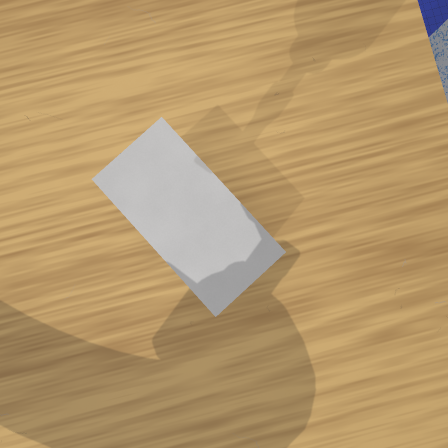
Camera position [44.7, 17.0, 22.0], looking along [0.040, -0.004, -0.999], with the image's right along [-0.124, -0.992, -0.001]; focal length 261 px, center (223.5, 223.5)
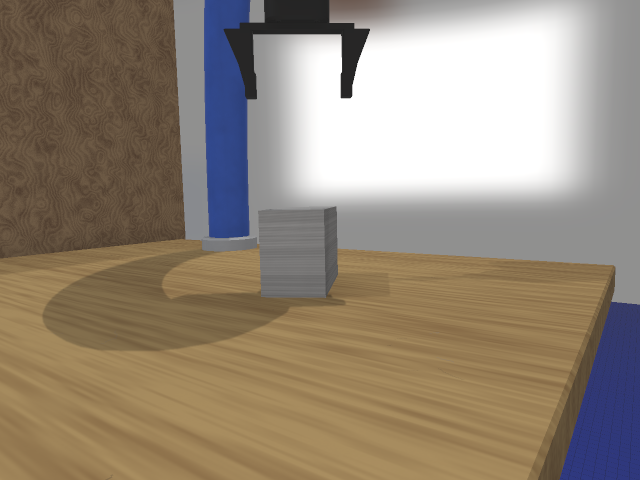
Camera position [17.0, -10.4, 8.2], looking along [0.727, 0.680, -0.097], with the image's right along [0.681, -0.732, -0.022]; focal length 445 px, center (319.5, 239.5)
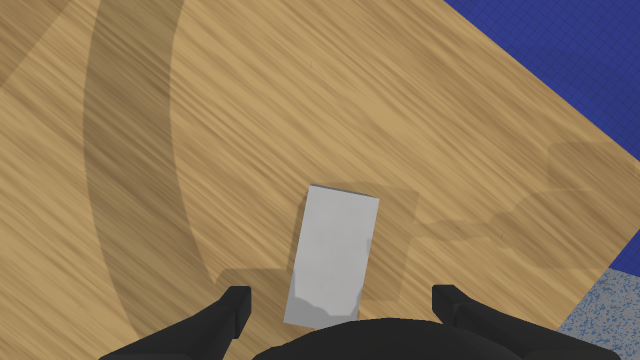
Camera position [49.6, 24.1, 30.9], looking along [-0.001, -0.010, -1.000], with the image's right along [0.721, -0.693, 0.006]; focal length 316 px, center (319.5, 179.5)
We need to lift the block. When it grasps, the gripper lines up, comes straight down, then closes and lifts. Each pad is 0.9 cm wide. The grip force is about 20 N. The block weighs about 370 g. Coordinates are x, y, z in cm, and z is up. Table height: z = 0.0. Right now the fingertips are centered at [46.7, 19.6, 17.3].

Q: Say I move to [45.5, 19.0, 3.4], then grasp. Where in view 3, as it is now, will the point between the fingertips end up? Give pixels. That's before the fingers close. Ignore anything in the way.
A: [325, 252]

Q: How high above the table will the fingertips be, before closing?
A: 3.4 cm

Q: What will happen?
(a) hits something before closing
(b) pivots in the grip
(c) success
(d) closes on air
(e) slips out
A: c

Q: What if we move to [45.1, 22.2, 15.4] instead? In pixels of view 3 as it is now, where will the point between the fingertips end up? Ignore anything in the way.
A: [279, 268]

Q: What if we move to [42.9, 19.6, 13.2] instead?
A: [288, 317]

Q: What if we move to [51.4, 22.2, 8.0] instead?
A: [354, 179]

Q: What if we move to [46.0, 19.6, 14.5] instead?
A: [329, 288]
